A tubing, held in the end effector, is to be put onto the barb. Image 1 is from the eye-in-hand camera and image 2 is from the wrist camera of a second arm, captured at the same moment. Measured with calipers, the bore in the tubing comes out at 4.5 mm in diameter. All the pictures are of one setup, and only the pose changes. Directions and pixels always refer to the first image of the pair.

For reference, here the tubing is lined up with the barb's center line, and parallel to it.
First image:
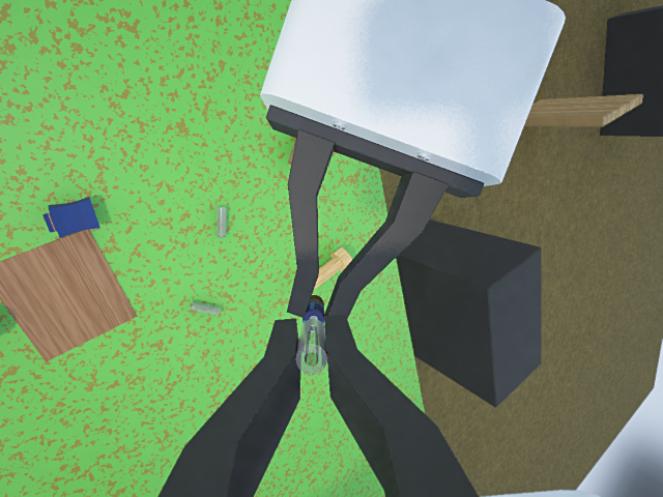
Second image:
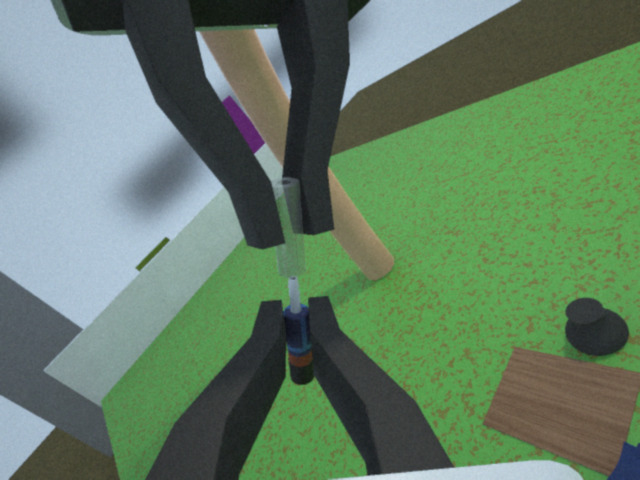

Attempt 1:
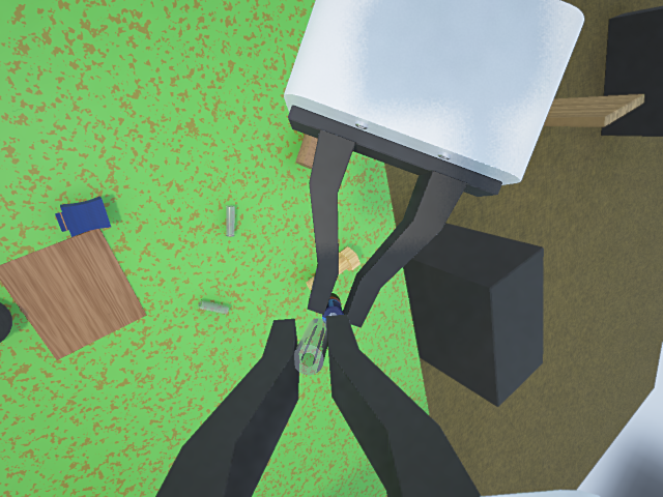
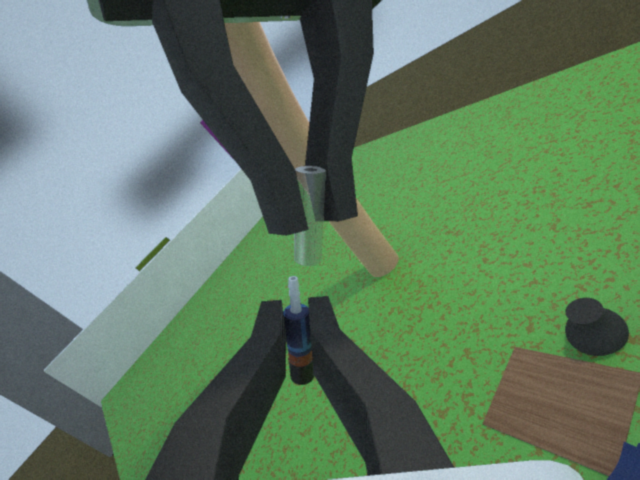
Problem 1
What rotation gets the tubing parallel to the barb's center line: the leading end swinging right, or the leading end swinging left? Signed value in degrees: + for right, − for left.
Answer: -6
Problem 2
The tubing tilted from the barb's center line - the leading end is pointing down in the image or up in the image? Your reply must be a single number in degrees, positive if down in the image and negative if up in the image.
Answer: -1
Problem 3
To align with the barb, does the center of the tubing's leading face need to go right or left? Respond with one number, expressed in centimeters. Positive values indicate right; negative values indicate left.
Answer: 0.63
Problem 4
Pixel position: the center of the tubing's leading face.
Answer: (318, 330)

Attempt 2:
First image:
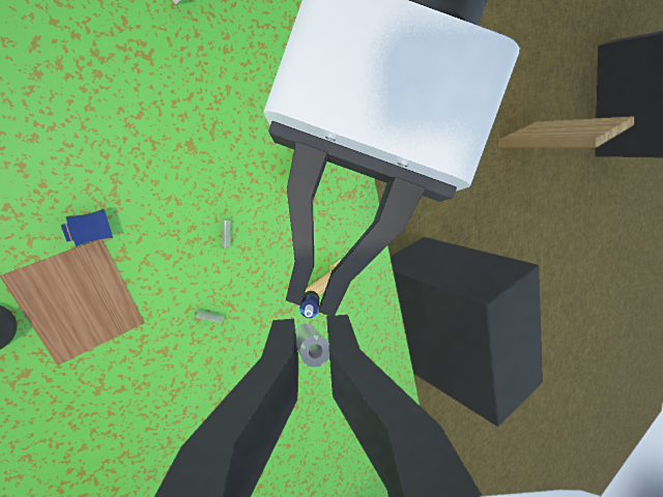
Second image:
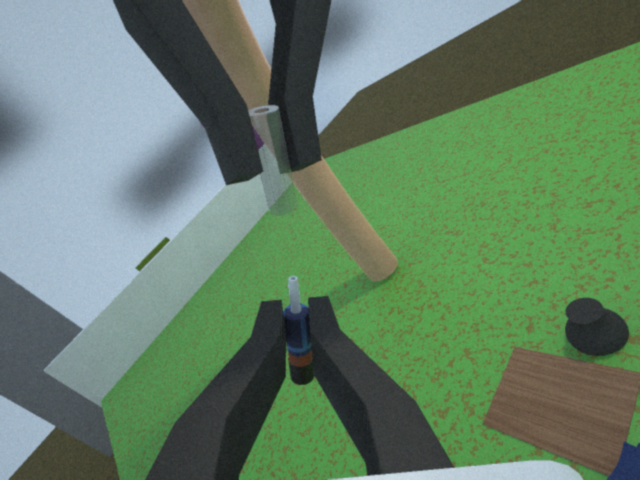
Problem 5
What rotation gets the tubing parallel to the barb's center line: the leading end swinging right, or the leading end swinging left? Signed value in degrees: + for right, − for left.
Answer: 8
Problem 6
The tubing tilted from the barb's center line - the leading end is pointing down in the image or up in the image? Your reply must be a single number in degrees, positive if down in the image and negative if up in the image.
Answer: 5
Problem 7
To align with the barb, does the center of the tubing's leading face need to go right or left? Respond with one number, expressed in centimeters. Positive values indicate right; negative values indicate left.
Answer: 0.04
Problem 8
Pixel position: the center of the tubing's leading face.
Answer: (305, 335)

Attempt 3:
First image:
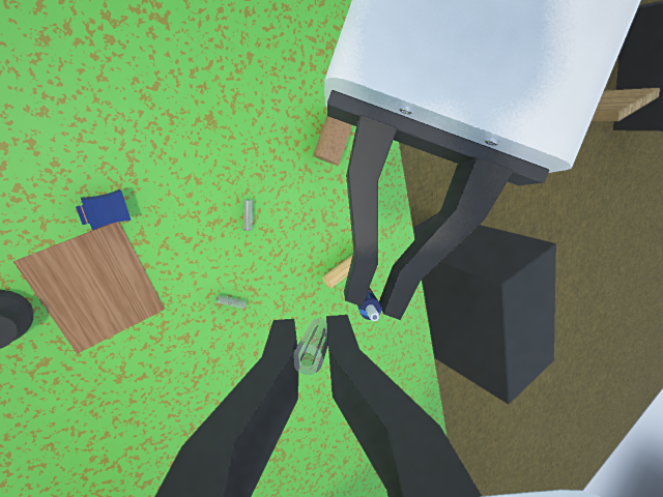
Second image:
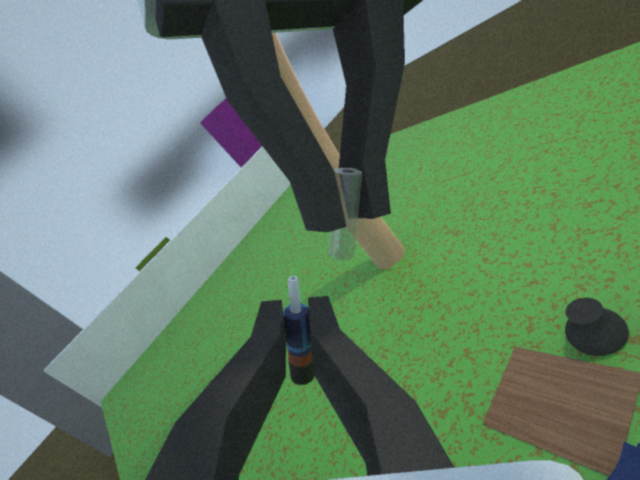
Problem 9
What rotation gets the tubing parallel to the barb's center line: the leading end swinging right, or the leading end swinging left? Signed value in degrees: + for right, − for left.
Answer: -6
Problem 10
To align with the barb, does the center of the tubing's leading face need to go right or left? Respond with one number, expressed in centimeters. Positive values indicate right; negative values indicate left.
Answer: 2.22
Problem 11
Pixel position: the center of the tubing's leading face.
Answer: (319, 330)
